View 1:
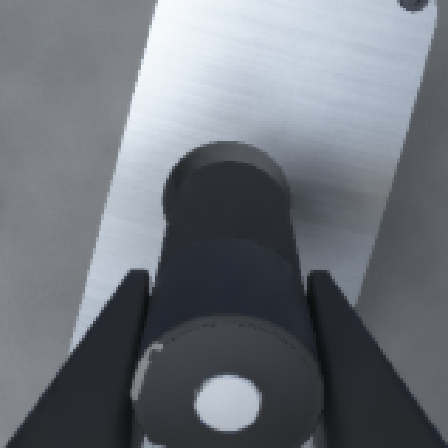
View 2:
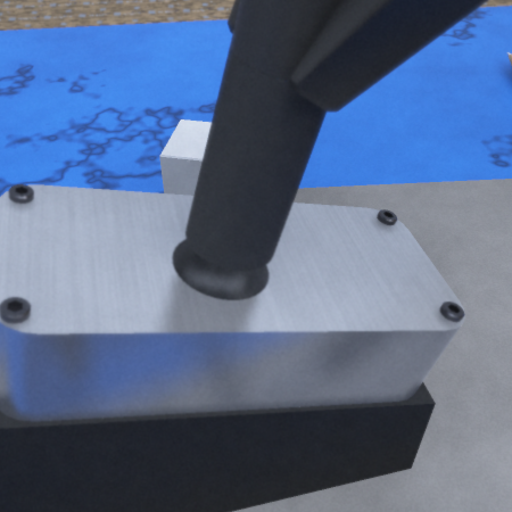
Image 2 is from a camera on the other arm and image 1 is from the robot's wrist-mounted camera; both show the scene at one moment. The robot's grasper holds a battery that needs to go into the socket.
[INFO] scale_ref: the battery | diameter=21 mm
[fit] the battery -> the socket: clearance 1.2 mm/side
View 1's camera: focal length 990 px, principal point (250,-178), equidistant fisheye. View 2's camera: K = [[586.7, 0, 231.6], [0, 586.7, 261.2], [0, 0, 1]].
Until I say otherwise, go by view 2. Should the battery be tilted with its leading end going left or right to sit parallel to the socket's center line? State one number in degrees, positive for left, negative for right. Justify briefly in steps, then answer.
Leading end at (230,241)
50 mm back along its center line: (296,23)
If it were straight, that would be at (295,23)
The difference has a component of 0.3 px right
At about 5.63 px/mm, that's 0.3 / 5.63 = 0.1 mm
Its tail end leans asin(0.1 / 50) = 0° that way
=> 0
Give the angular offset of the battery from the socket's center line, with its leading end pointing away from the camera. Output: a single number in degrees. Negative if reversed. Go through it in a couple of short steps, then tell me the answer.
Leading end at (230,241)
50 mm back along its center line: (296,23)
If it were straight, that would be at (295,23)
The difference has a component of 0.1 px toward the camera
At about 1.59 px/mm, that's 0.1 / 1.59 = 0.1 mm
Its tail end leans asin(0.1 / 50) = 0° that way
=> 0
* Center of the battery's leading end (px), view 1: (229,217)
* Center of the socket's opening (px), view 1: (226,202)
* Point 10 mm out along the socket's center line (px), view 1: (226,218)
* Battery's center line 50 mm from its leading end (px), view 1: (228,329)
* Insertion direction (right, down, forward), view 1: [-0.02, 0.10, 1.00]
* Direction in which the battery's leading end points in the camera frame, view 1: [-0.02, 0.10, 1.00]
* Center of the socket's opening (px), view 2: (221,265)
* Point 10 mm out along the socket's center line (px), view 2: (231,232)
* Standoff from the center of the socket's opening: 6.7 mm
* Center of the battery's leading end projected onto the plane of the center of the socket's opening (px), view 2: (223,263)
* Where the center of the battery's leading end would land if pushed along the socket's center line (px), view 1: (229,206)
